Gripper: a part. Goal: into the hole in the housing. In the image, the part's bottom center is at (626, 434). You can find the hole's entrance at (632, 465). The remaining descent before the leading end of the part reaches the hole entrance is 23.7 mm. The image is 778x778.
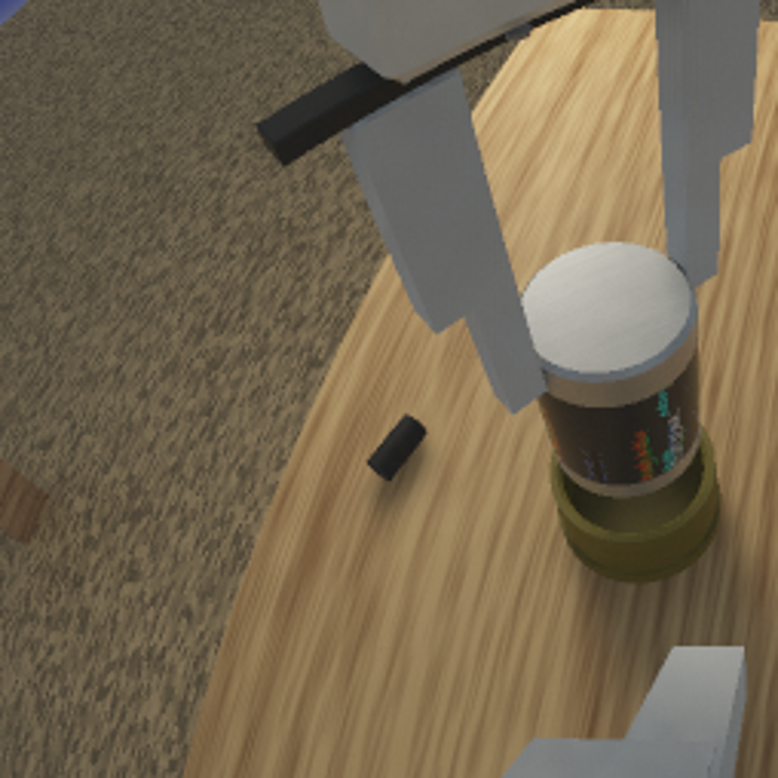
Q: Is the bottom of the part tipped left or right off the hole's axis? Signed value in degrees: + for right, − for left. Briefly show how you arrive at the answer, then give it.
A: Bottom at (626, 434)
50 mm back along its center line: (612, 352)
If it were straight, that would be at (612, 352)
The difference has a component of 0.3 px right
At about 3.15 px/mm, that's 0.3 / 3.15 = 0.1 mm
Its back end leans asin(0.1 / 50) = 0° that way
So: 0
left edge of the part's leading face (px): (560, 447)
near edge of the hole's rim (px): (644, 529)
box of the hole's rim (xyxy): [561, 406, 703, 530]
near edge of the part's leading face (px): (638, 493)
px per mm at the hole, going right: 2.5
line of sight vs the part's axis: 32°
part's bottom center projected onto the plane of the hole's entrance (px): (632, 465)
